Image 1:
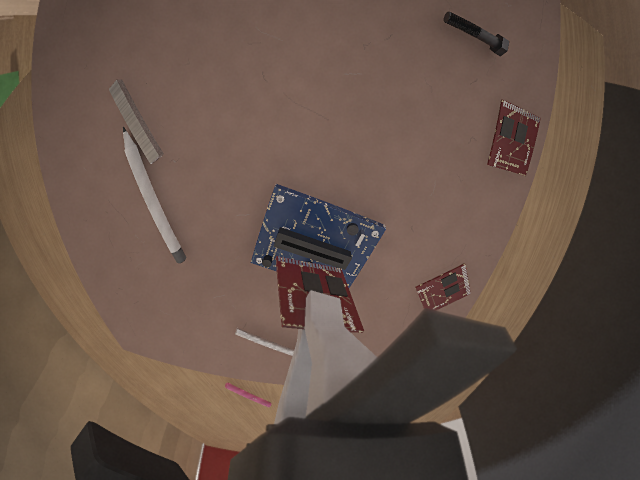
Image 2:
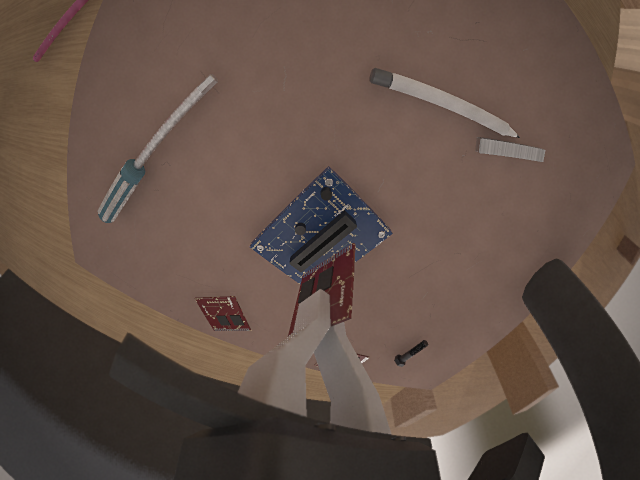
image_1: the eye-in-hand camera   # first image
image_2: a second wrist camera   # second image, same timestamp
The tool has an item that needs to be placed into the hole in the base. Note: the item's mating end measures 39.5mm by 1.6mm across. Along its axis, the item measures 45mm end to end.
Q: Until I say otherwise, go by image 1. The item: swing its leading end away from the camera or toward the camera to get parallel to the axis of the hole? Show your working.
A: Leading end at (309, 263)
20 mm back along its center line: (316, 289)
If it were straight, that would be at (308, 287)
The difference has a component of 1.7 px away from the camera
At about 1.45 px/mm, that's 1.7 / 1.45 = 1.2 mm
Its back end leans asin(1.2 / 20) = 3° that way, so its leading end points toward the camera
So: away
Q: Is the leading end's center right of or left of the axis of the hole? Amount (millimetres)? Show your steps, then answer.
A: Leading end at (309, 263), hole at (313, 252)
Gap along the axis ≈ 14.9 mm
Pushed straight in, it lands at (310, 248)
Its miss has a component of 2.7 px left
Scale that way ≈ 1.63 px/mm
Offset = 2.7 / 1.63 = 1.7 mm
So: 1.7 mm left
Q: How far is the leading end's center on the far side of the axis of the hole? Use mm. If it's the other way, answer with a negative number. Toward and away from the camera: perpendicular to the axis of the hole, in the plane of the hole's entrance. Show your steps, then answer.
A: Image 1: leading end at (309, 263), hole at (313, 252)
Image 2: leading end at (327, 260), hole at (321, 246)
Let g be the gap along the axis, d the offset away from image 1's camera, and s the offset to the right in image 1
s ≈ -1.7 mm
In image 1 it looks 6.3 mm out along the axis: 0.57 g + 0.82 d + 0.01 s = 6.3
In image 2 it looks 7.9 mm out along the axis: 0.55 g - 0.38 d + 0.75 s = 7.9
Solving: g = 14.9 mm, d = -2.6 mm
So: -2.6
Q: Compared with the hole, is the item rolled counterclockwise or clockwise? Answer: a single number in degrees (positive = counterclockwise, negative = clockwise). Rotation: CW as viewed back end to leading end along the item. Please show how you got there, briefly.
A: Across its leading end, its midline runs from (276, 256) to (340, 269)
Matched to the hole, that would run from (276, 256) to (340, 269)
So it's rolled about 0°
So: 0
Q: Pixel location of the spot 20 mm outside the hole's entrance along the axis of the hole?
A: (312, 273)
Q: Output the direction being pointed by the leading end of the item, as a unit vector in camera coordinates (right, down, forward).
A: [-0.18, -0.58, 0.79]
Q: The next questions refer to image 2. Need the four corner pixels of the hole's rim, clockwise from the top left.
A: (297, 263), (345, 223), (348, 226), (300, 266)
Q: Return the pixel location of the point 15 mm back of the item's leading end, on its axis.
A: (324, 280)
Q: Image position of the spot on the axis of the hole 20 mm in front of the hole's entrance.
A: (321, 266)
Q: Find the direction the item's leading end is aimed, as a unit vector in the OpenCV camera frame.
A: [0.14, -0.64, 0.76]
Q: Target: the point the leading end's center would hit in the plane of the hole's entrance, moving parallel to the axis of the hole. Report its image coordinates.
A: (326, 245)
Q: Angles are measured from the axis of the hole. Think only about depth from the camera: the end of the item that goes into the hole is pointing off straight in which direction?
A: Toward the camera
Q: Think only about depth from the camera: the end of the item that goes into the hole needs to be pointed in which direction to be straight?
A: Away from the camera
